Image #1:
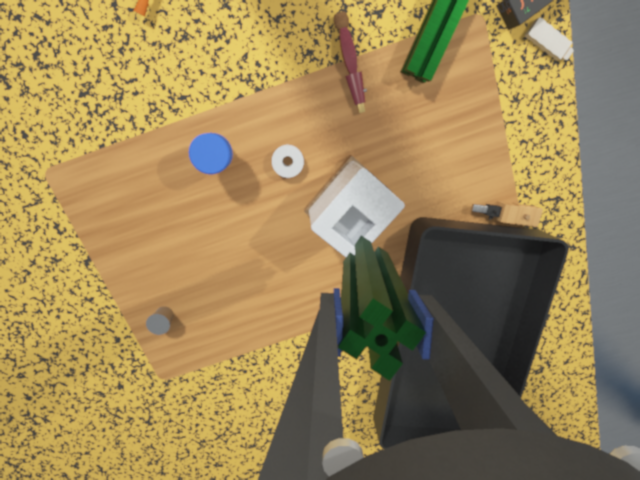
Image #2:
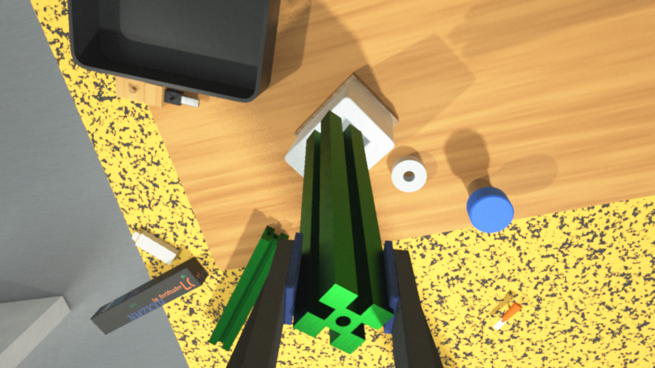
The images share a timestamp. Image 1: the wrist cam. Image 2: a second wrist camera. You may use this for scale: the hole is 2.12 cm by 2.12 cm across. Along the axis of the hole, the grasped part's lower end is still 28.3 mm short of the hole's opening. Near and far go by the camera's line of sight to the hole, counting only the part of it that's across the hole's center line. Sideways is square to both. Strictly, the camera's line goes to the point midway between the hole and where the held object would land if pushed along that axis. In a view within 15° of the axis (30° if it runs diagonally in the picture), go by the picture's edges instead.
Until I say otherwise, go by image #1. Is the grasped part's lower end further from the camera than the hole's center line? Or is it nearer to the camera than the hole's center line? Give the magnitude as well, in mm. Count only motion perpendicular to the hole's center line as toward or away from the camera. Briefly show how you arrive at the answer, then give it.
Image #1: tip at (365, 256), hole at (353, 226)
Image #2: tip at (333, 135), hole at (343, 141)
Let g be the gap along the axis, d the offset away from image #1's camera, and s the offset to the right in image #1
s ≈ -2.3 mm
In image #1 it looks 19.9 mm out along the axis: 0.3 g + 0.95 d + 0.01 s = 19.9
In image #2 it looks -1.3 mm out along the axis: 0.32 g - 0.74 d + 0.59 s = -1.3
Solving: g = 28.1 mm, d = 12.1 mm
So: Further, 12.1 mm

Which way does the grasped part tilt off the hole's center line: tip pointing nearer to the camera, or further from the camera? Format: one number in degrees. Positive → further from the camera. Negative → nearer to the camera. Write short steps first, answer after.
If it were straight, the grasped part would be seen about 22° from end-on
It's seen about 13° from end-on
Its rear end leans 22 - 13 = 9° nearer to the camera, so its tip points further from the camera
So: 9

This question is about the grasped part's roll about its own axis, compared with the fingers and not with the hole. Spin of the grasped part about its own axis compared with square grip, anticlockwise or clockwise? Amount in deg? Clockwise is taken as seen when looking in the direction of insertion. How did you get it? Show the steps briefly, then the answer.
Across its tip, its midline runs from (352, 248) to (378, 265)
Square in the fingers, that would run from (349, 256) to (381, 257)
So it's rolled about 32° clockwise
So: Clockwise, 32°

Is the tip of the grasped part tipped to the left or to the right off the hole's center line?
Right

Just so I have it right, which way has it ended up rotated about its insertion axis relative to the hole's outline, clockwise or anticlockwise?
Anticlockwise

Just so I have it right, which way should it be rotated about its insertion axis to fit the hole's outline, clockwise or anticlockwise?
Clockwise

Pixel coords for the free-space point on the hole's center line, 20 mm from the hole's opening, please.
(358, 235)

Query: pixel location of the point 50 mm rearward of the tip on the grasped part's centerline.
(369, 279)

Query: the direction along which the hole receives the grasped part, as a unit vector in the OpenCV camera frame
[-0.06, -0.29, 0.95]

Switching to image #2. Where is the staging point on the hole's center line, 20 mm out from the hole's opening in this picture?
(340, 152)

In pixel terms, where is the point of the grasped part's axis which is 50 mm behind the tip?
(336, 187)

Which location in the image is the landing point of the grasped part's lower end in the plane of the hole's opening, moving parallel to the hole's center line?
(339, 120)

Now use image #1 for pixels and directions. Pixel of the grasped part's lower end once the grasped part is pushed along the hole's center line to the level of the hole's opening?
(358, 243)
